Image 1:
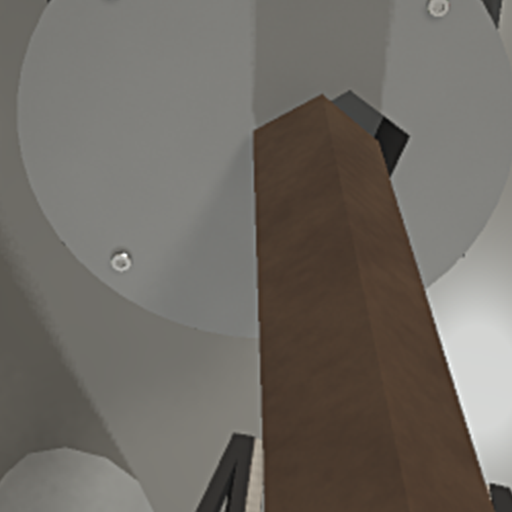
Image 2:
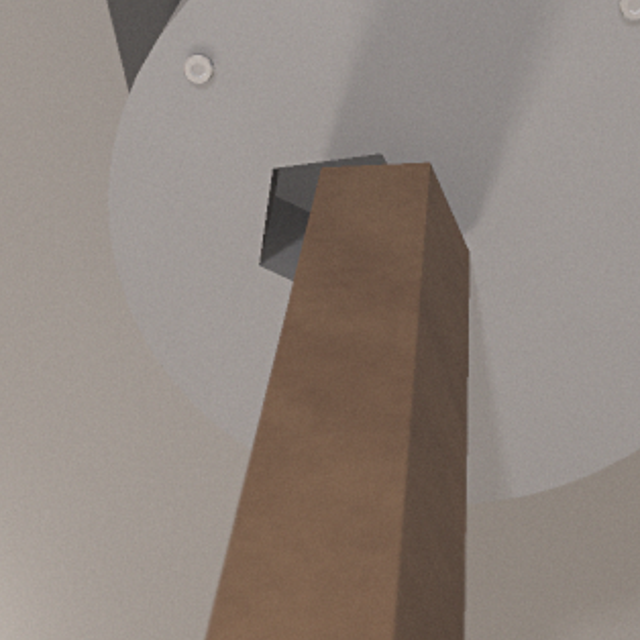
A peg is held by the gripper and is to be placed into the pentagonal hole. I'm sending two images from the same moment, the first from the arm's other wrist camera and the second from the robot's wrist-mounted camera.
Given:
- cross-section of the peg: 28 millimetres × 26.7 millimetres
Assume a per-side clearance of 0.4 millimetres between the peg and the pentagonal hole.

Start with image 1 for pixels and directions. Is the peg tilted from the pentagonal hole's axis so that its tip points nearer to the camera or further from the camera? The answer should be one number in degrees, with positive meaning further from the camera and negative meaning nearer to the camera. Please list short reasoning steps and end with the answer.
Tip at x=313, y=155
50 mm back along its center line: x=333, y=275
If it were straight, that would be at x=318, y=285
The difference has a component of 8.1 px nearer to the camera
At about 4.72 px/mm, that's 8.1 / 4.72 = 1.7 mm
Its back end leans asin(1.7 / 50) = 2° that way, so its tip points further from the camera
So: 2
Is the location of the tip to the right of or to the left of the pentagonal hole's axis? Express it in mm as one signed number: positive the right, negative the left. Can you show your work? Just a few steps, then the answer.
Tip at x=313, y=155, pentagonal hole at x=344, y=151
Gap along the axis ≈ 2.5 mm
Pushed straight in, it lands at x=313, y=149
Its miss has a component of 31.2 px to the left
Scale that way ≈ 4.45 px/mm
Offset = 31.2 / 4.45 = 7.0 mm
So: -7.0
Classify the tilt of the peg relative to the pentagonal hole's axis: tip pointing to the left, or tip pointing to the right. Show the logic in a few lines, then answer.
Tip at x=313, y=155
50 mm back along its center line: x=333, y=275
If it were straight, that would be at x=318, y=285
The difference has a component of 15.9 px to the right
At about 5.68 px/mm, that's 15.9 / 5.68 = 2.8 mm
Its back end leans asin(2.8 / 50) = 3° that way, so its tip points to the left
So: left
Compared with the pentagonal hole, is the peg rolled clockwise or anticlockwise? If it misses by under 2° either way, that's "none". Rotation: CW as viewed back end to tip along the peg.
clockwise
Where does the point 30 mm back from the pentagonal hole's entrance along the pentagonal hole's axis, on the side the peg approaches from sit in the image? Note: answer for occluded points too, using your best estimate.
x=351, y=221
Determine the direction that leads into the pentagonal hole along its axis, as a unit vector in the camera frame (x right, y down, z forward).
[-0.07, -0.43, 0.90]
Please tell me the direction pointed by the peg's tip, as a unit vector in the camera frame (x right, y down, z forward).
[-0.12, -0.40, 0.91]
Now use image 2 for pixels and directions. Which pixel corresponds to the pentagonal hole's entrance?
x=339, y=229
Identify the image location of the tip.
x=381, y=231
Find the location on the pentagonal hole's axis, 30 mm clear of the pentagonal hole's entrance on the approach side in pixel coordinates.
x=329, y=317
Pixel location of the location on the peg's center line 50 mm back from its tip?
x=356, y=411
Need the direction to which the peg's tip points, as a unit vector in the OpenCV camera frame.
[0.11, -0.47, 0.88]
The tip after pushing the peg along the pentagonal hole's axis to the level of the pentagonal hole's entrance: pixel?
x=382, y=224
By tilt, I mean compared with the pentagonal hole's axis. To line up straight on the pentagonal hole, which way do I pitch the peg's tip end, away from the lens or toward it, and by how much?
Away from the lens, 3°
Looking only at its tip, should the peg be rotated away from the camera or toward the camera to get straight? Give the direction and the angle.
Away from the camera, 3°
